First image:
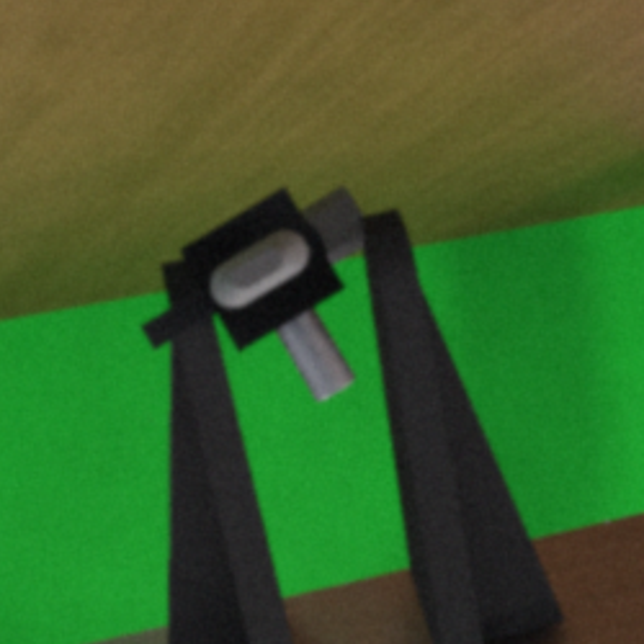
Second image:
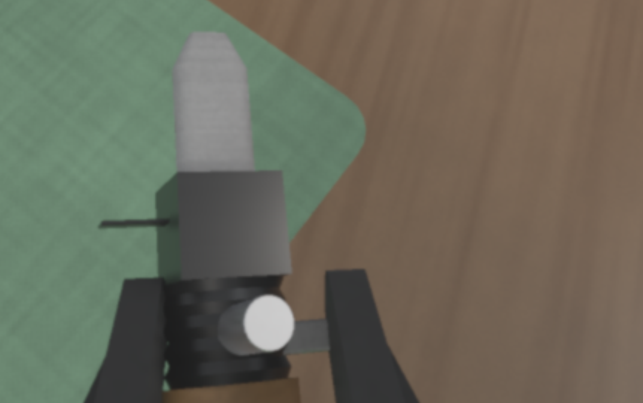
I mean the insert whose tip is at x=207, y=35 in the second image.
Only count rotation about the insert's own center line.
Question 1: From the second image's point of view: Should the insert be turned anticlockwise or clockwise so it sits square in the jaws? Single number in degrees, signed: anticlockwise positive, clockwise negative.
17
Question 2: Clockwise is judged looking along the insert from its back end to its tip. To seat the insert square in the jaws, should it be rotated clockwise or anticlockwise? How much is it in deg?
anticlockwise, 17°
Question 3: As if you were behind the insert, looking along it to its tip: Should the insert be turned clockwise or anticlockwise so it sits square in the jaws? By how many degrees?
anticlockwise, 17°
